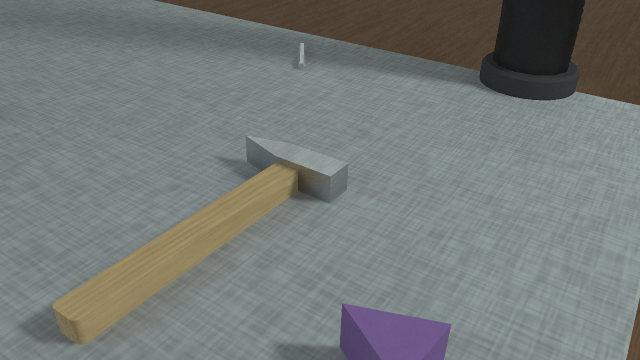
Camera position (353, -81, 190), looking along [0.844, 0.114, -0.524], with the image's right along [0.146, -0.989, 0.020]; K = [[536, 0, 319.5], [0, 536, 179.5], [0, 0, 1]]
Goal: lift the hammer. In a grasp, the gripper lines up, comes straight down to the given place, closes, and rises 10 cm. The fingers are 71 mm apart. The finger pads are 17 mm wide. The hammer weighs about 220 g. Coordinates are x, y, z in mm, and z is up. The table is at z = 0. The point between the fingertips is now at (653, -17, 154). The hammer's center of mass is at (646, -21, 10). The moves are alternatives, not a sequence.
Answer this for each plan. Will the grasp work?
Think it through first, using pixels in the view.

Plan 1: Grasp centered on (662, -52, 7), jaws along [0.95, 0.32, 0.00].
Open fingertips: (329, 146) and (352, 200)
Their height above the table: 7 mm
Way in: clear.
The fingers overlap it by 13 mm from their tips.
They meet a corner or a slope.
That's too steep for friction to hold.
Answer: No

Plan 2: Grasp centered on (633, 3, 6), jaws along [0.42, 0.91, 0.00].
Open fingertips: (208, 171) and (295, 205)
Their height above the table: 6 mm
Way in: clear.
The fingers overlap it by 9 mm from their tips.
Width at the pads: 20 mm
Once gripped, the pads press on it head-on.
Weight: about 220 g
Center of mass: (289, 175), 22 mm horizontally from the middle of where it's gripped
The pads can hold that.
Answer: Yes

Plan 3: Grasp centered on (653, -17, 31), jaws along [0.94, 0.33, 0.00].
Open fingertips: (278, 117) and (294, 168)
Their height above the table: 31 mm
Way in: clear.
Between the pads: nothing. They close 11 mm short of it.
Answer: No
